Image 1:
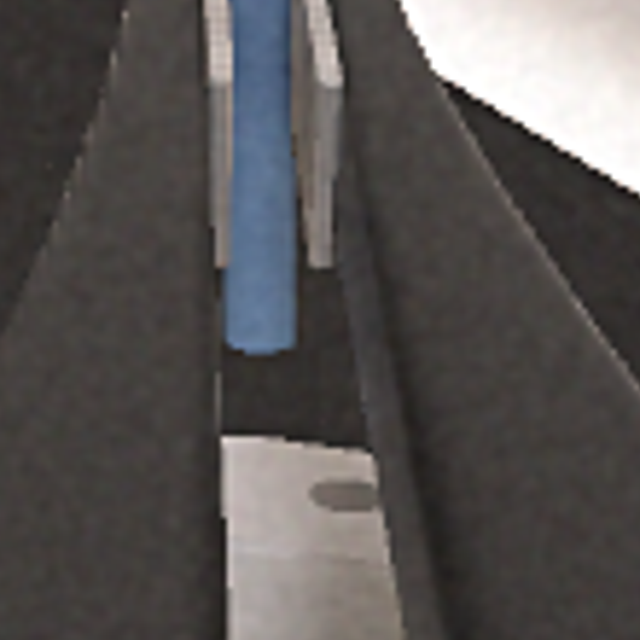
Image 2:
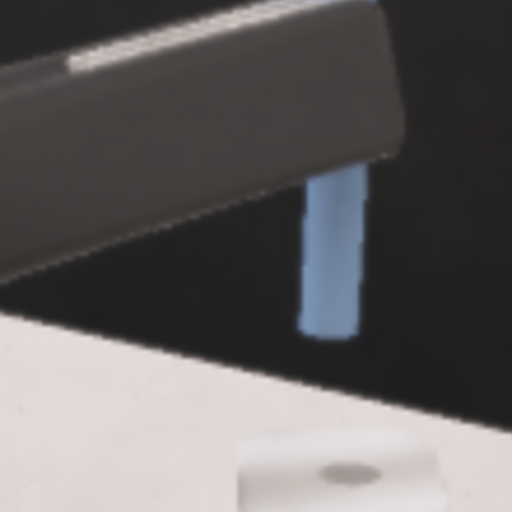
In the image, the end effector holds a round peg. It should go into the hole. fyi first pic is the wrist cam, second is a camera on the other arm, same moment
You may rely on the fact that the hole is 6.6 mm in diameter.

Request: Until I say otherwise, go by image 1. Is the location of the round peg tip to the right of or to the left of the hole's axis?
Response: left

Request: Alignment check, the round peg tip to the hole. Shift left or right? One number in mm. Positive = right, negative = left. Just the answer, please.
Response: +7.7

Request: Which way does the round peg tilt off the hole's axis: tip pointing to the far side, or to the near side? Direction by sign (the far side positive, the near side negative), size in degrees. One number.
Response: -1.7

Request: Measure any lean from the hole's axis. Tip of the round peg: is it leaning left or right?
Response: Right.
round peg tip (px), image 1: (259, 340)
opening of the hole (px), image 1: (347, 495)
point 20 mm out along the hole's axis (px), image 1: (351, 264)
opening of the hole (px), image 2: (350, 473)
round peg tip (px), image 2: (328, 331)
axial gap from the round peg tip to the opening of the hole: 13.3 mm
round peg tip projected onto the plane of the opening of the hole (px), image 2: (325, 449)
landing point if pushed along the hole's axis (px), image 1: (257, 493)
